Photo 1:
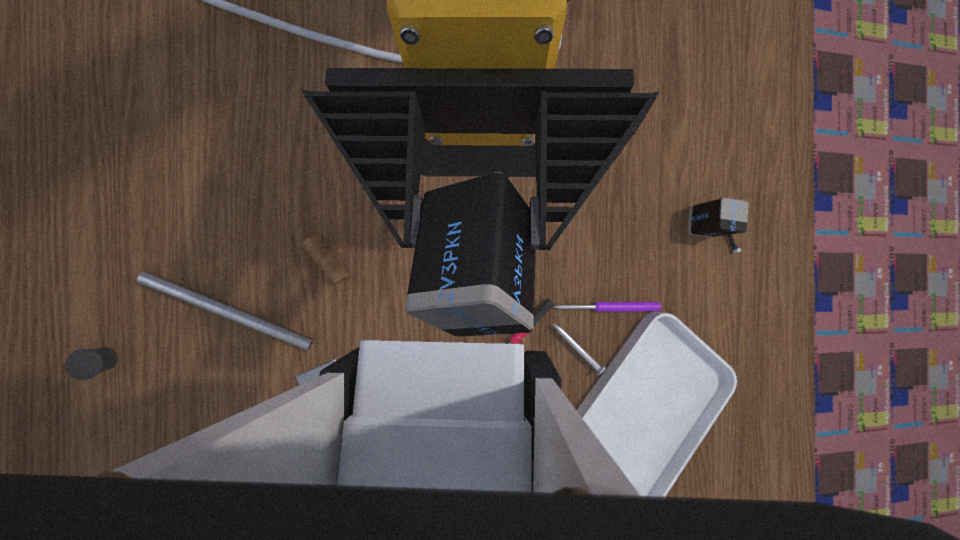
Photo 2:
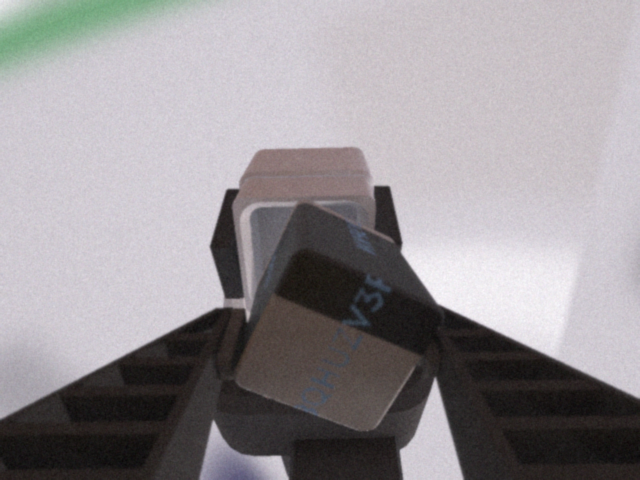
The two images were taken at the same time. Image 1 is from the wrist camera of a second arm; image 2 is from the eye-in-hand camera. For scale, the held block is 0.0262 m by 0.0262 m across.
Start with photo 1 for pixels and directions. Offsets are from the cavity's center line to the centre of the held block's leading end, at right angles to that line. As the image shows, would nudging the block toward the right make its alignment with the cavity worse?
Yes
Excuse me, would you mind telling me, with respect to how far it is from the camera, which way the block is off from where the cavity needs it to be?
Too far from the camera
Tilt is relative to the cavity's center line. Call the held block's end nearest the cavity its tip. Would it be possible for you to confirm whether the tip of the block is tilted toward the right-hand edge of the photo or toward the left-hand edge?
It is tilted toward the left-hand edge.
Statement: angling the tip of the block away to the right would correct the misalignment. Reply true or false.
true
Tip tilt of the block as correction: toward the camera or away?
As correction, the tip should be tilted 9° away from the camera.
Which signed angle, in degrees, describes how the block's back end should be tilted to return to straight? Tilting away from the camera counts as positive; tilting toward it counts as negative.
-9°
